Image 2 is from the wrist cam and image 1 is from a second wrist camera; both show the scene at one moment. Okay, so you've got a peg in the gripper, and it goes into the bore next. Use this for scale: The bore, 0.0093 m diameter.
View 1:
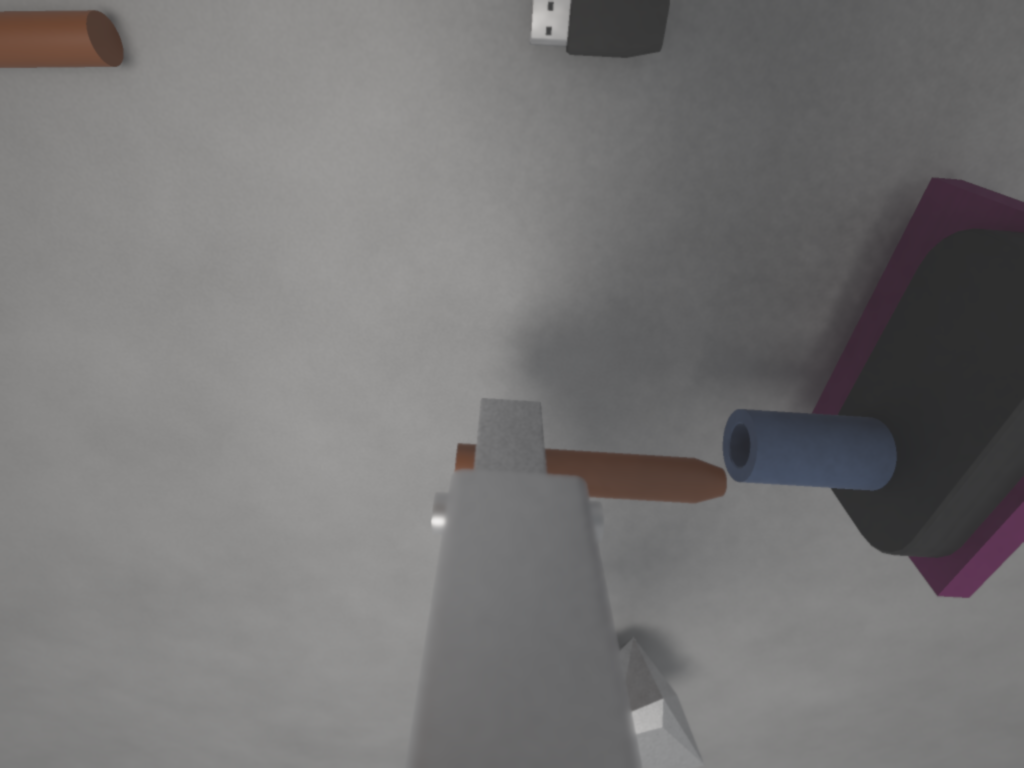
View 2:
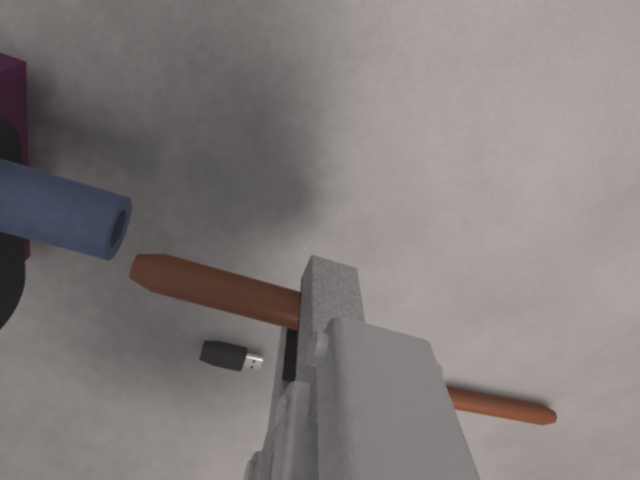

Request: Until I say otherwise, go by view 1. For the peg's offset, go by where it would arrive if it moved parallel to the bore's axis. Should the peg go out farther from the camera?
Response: Yes

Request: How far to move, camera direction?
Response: 8.1 mm away from the camera.

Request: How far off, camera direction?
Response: 8.1 mm too close to the camera.

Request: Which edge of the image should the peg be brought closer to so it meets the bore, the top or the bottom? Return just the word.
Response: top

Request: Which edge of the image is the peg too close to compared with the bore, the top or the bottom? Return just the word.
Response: bottom
